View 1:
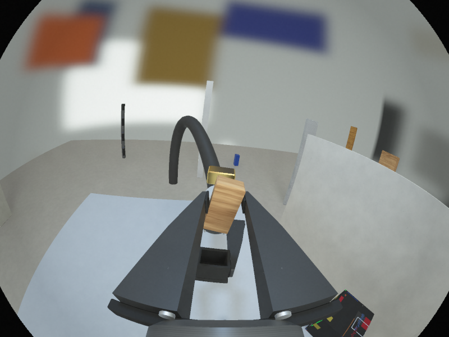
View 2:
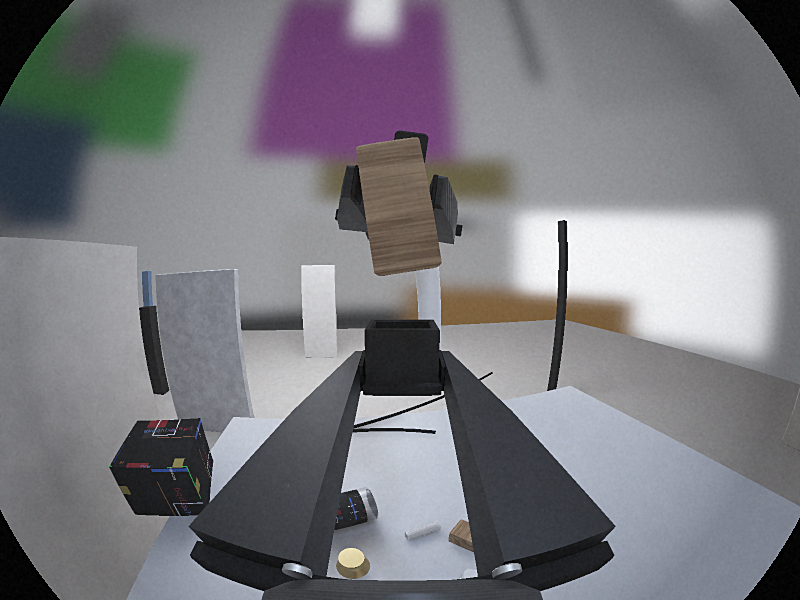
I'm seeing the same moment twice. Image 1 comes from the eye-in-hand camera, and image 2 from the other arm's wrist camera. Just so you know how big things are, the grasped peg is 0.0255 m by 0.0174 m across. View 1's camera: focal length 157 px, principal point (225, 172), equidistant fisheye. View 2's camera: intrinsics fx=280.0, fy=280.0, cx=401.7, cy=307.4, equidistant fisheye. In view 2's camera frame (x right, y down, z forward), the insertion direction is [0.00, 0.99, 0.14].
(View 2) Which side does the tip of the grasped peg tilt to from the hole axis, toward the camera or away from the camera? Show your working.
Tip at (408, 271)
50 mm back along its center line: (389, 157)
If it were straight, that would be at (408, 154)
The difference has a component of 1.7 px away from the camera
At about 0.88 px/mm, that's 1.7 / 0.88 = 1.9 mm
Its back end leans asin(1.9 / 50) = 2° that way, so its tip points toward the camera
Final answer: Toward
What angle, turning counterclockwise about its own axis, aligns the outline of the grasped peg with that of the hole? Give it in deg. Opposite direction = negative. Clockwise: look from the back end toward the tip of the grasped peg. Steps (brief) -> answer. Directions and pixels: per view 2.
Across its tip, its midline runs from (379, 276) to (436, 267)
Matched to the hole, that would run from (379, 276) to (436, 267)
So it's rolled about 0°
Final answer: 0
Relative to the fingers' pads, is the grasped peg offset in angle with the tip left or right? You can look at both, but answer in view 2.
Right
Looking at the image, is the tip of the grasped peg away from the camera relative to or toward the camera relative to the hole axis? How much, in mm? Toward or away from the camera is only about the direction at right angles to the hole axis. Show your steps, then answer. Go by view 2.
View 2: tip at (408, 271), hole at (402, 324)
View 1: tip at (215, 226), hole at (214, 257)
Let g be the gap along the axis, d the offset away from view 2's camera, and s the offset to the right in view 2
s ≈ 2.6 mm
In view 2 it looks 21.0 mm out along the axis: 0.98 g + 0.2 d = 21.0
In view 1 it looks 32.5 mm out along the axis: 0.61 g - 0.79 d - 0.04 s = 32.5
Solving: g = 25.8 mm, d = -21.4 mm
Final answer: Toward, 21.4 mm
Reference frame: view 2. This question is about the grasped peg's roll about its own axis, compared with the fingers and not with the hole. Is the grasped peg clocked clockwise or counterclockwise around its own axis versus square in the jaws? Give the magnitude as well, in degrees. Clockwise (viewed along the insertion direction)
Clockwise, 1°
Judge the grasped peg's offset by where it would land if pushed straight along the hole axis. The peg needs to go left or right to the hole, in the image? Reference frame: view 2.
Left
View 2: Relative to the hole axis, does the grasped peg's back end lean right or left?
Left
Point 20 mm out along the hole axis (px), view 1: (216, 245)
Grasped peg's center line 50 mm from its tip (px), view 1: (229, 186)
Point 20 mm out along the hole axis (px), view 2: (402, 283)
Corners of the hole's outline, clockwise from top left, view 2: (376, 320), (428, 320), (432, 328), (372, 328)
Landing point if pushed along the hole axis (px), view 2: (408, 334)
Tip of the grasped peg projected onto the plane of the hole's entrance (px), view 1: (213, 242)
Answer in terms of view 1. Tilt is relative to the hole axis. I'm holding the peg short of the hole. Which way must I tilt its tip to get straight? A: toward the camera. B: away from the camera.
A
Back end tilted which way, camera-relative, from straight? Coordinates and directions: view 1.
Toward the camera.
